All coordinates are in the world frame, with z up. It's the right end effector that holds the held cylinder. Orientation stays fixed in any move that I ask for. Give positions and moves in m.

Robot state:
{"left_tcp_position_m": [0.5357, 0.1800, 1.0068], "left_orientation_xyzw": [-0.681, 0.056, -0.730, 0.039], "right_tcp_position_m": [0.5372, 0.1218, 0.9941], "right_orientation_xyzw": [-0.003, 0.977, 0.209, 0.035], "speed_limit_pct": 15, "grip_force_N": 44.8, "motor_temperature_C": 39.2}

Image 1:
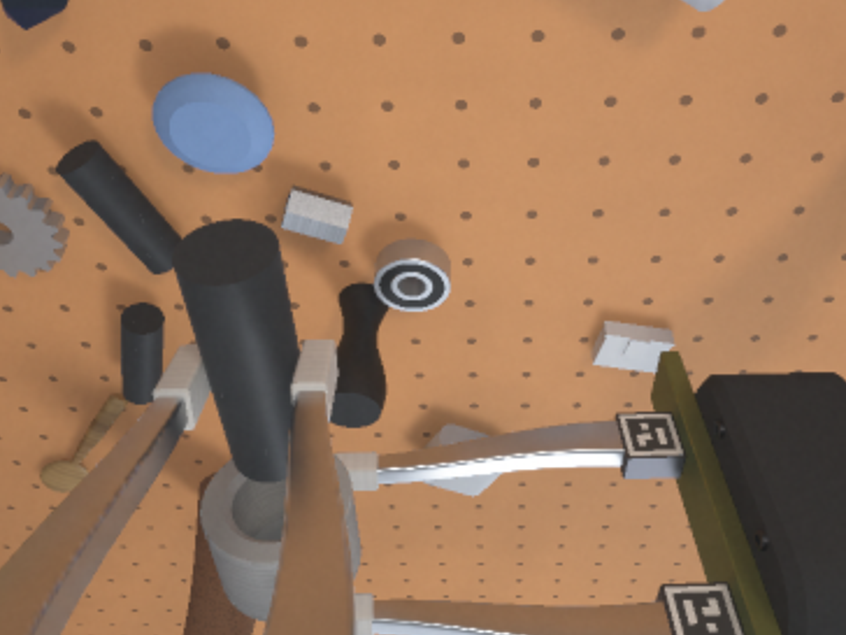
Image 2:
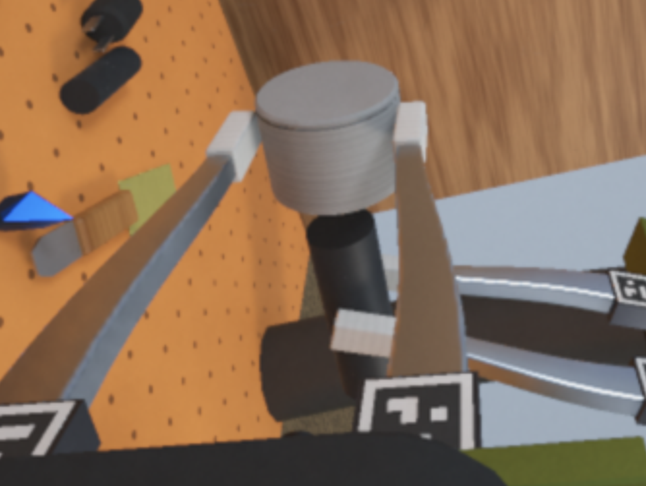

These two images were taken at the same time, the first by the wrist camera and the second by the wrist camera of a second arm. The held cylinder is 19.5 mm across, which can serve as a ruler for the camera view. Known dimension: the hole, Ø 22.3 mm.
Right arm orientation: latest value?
[-0.003, 0.977, 0.209, 0.035]
